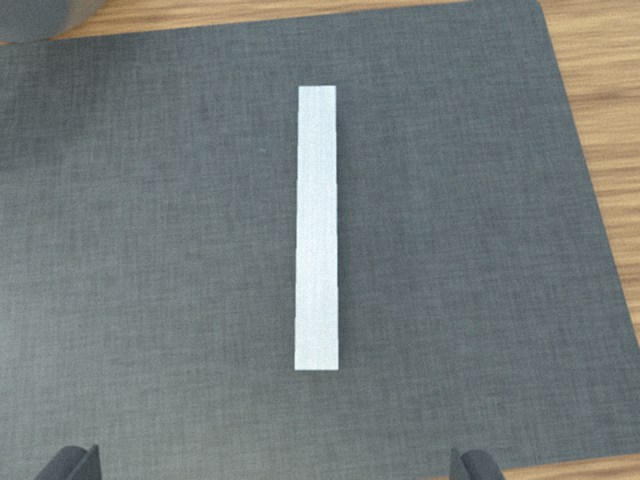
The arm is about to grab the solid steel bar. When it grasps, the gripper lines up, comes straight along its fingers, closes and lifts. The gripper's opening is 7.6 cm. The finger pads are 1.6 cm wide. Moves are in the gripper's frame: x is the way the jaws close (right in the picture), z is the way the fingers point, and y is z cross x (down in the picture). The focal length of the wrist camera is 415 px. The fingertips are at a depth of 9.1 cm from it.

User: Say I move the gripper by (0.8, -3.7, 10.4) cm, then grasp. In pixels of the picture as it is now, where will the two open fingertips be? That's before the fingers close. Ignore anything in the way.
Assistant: (232, 230) and (402, 232)

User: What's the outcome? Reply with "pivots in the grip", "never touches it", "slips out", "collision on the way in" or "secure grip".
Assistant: secure grip

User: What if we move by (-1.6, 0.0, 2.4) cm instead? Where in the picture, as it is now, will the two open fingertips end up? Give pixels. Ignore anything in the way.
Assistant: (87, 410) and (363, 413)

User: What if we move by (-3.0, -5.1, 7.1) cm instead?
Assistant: (109, 207) and (318, 209)

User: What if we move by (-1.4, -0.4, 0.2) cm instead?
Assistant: (43, 450) and (383, 453)

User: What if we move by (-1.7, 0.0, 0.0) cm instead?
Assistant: (24, 474) and (369, 478)

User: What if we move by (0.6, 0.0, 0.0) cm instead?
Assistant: (130, 475) and (476, 479)
